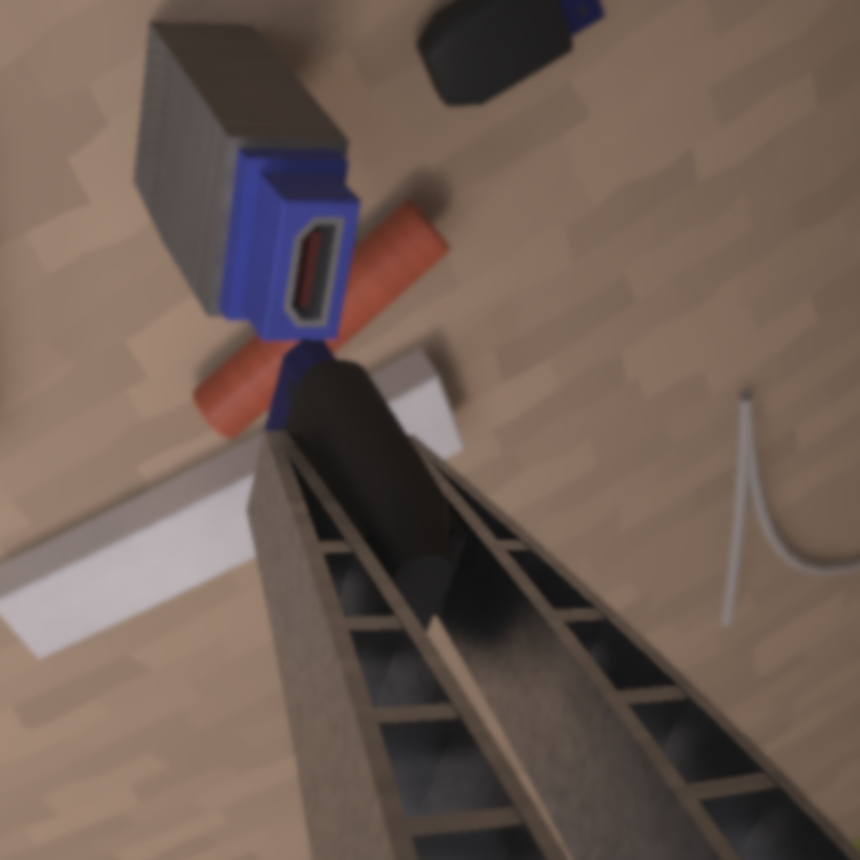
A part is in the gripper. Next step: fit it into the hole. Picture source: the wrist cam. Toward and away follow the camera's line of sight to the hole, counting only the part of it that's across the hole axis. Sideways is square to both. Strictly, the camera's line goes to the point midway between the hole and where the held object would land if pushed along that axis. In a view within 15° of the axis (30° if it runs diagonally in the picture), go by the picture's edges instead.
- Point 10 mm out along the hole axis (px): (339, 307)
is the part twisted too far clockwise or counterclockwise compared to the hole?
clockwise
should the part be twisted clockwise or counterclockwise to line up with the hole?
counterclockwise
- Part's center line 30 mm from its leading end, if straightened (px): (390, 559)
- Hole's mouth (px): (312, 273)
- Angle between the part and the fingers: 6°
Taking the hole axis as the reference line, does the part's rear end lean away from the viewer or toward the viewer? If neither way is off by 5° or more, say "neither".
neither
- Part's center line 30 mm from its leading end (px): (383, 566)
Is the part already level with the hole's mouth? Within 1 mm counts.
No
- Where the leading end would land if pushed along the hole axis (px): (213, 269)
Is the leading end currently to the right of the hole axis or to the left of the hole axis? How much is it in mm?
Left, 10.7 mm
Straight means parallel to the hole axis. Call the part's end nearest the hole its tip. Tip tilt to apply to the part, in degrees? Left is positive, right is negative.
+2°
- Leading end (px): (291, 391)
